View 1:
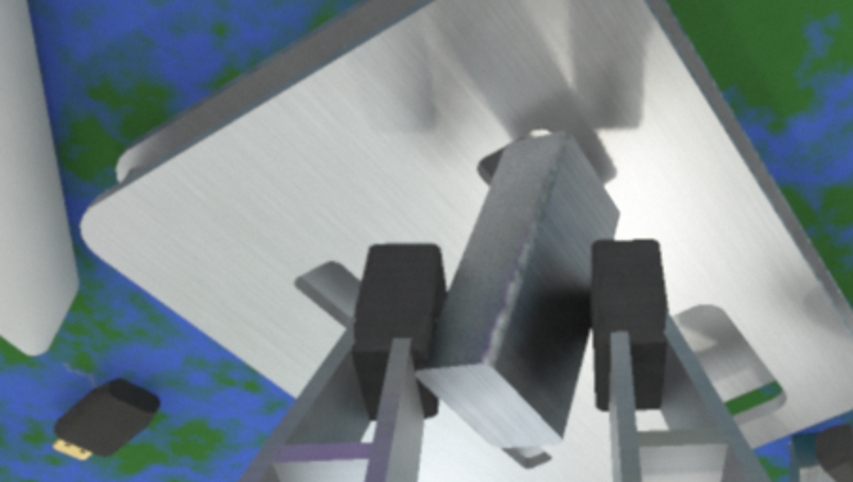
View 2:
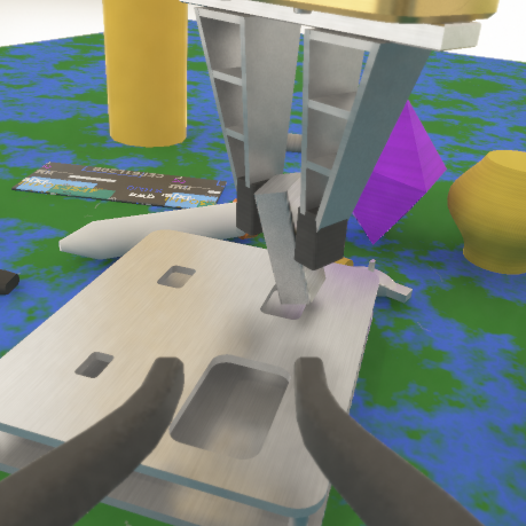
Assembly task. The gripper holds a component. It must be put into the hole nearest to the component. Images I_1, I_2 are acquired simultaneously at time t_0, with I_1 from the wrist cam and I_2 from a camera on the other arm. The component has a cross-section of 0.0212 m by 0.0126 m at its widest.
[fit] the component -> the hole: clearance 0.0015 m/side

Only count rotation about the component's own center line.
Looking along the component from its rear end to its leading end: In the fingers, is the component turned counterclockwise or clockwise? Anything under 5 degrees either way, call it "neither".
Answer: Counterclockwise
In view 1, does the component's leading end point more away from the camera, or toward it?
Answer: Away
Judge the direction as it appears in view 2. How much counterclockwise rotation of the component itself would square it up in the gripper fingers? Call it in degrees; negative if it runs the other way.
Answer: -28
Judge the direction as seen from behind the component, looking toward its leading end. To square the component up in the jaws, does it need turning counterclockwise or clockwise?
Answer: Clockwise
